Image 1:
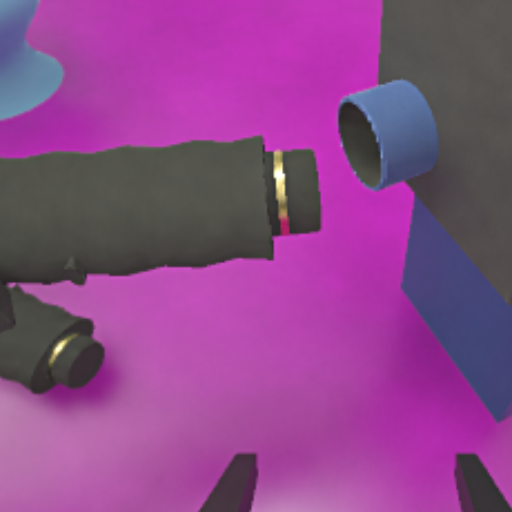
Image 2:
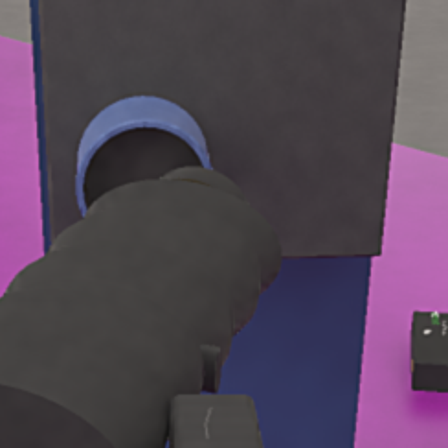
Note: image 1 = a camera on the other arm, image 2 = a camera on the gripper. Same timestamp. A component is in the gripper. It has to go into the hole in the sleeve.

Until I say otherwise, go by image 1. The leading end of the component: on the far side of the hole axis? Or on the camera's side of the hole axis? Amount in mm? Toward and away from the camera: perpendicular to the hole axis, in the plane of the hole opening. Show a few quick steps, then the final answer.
Image 1: leading end at [317, 190], hole at [359, 145]
Image 2: leading end at [198, 222], hole at [144, 188]
Let g be the gap along the axis, d the offset away from image 1's camera, and s the offset downward in image 1
s ≈ 6.5 mm
In image 1 it looks 12.3 mm out along the axis: 0.93 g + 0.38 d - 0.01 s = 12.3
In image 2 it looks 8.4 mm across the axis (right is positive): -0.73 d + 0.68 s = 8.4
Solving: g = 15.5 mm, d = -5.5 mm
Answer: 5.5 mm to the camera's side
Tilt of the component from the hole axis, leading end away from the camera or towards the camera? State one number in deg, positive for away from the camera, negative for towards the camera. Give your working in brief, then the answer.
If it were straight, the component would be seen about 74° from end-on
It's seen about 87° from end-on
Its rear end leans 87 - 74 = 13° away from the camera, so its leading end points towards the camera
Answer: -13
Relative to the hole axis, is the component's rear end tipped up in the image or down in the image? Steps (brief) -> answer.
Leading end at [317, 190]
50 mm back along its center line: [86, 211]
If it were straight, that would be at [89, 275]
The difference has a component of 62.2 px up in the image
At about 4.89 px/mm, that's 62.2 / 4.89 = 12.7 mm
Its rear end leans asin(12.7 / 50) = 15° that way, so its leading end points down in the image
Answer: Up
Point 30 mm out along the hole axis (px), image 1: [243, 186]
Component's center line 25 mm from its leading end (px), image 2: [151, 279]
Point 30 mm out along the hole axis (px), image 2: [150, 253]
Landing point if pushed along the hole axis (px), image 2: [192, 190]
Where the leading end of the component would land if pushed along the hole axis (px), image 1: [376, 168]
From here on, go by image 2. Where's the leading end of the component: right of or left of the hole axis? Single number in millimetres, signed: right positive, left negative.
8.3
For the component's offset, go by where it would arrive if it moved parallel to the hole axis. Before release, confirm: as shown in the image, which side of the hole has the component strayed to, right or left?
Right
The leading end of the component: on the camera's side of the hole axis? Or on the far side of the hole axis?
Far side
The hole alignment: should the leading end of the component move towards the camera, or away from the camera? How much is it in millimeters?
1.6 mm towards
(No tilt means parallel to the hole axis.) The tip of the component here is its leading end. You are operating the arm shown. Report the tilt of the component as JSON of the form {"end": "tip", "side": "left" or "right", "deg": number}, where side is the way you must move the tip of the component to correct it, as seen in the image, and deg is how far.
{"end": "tip", "side": "left", "deg": 20}
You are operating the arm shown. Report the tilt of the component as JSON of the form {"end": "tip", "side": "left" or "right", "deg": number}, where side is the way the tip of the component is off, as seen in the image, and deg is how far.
{"end": "tip", "side": "right", "deg": 20}
